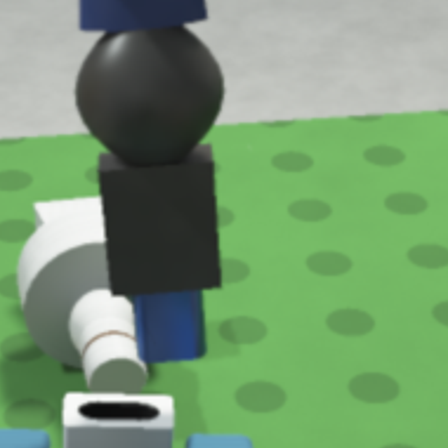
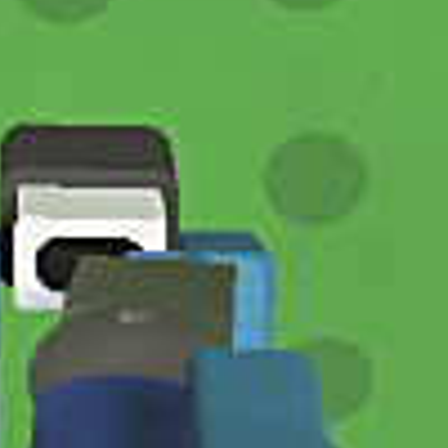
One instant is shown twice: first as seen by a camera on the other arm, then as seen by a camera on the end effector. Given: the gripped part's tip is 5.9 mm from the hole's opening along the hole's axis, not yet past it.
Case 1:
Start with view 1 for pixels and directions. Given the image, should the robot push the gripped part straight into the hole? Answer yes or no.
No. Tilt the gripped part's back end 7 deg right, pivoting on its tip. Move the gripped part 5.5 mm left and 1.5 mm toward the camera. Then guide it straight in.
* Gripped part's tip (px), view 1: [172, 356]
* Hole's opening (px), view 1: [118, 410]
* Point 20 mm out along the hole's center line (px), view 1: [123, 230]
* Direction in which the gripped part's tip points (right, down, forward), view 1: [0.08, 0.85, 0.52]
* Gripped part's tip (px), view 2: [166, 270]
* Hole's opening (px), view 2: [90, 264]
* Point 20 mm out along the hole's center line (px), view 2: [96, 346]
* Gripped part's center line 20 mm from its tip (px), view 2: [144, 348]
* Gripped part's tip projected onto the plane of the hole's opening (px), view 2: [162, 248]
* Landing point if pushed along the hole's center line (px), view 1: [170, 406]
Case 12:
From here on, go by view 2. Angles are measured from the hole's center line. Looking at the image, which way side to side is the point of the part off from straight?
Right
